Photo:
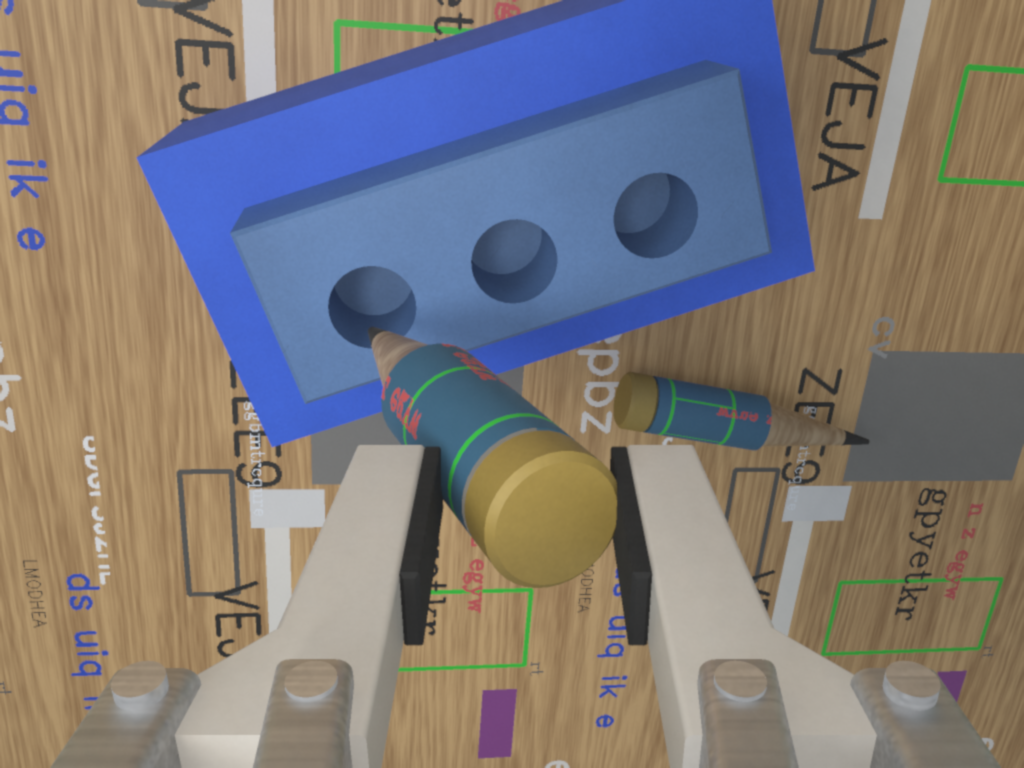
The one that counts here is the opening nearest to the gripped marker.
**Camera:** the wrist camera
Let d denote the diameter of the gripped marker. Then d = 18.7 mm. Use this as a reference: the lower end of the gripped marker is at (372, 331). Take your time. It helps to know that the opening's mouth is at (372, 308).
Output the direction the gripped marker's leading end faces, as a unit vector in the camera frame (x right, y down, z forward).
[-0.40, -0.31, 0.86]
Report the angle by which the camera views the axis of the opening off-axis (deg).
19
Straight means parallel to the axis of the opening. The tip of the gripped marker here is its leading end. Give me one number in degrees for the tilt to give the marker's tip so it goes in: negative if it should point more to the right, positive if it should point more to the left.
-15°
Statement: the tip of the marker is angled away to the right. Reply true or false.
false
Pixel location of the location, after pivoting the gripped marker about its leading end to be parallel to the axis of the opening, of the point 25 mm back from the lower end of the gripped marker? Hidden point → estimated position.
(370, 378)
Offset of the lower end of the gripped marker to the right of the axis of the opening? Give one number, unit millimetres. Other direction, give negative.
0.0
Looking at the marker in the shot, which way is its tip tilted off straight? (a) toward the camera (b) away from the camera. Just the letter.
b
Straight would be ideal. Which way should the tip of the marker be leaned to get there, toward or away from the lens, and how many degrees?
Toward the lens, 5°
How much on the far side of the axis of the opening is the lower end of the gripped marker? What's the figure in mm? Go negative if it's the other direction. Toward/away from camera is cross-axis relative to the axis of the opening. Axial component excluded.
0.1
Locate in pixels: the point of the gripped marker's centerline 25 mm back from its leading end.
(406, 367)
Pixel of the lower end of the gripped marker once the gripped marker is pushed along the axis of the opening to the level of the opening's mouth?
(372, 308)
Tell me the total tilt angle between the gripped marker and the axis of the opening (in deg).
16
